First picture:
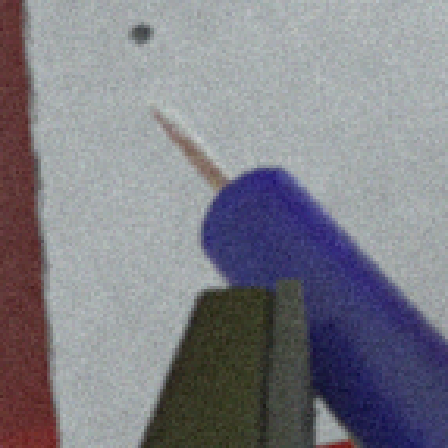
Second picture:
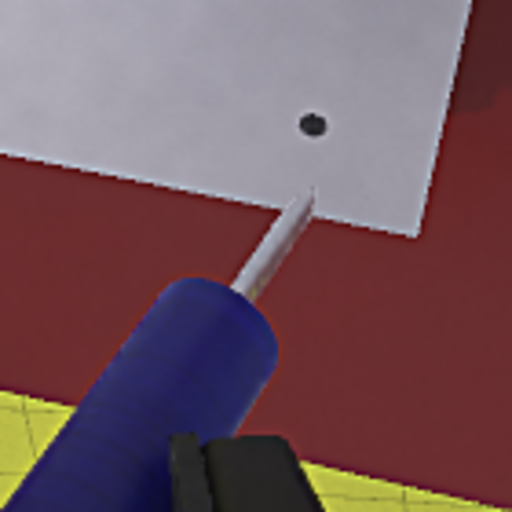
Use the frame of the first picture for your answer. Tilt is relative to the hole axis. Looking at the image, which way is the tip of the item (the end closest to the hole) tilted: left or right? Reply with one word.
left
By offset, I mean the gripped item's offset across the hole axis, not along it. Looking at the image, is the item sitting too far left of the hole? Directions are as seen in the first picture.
Yes
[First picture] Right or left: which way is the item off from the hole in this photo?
It's off to the left.
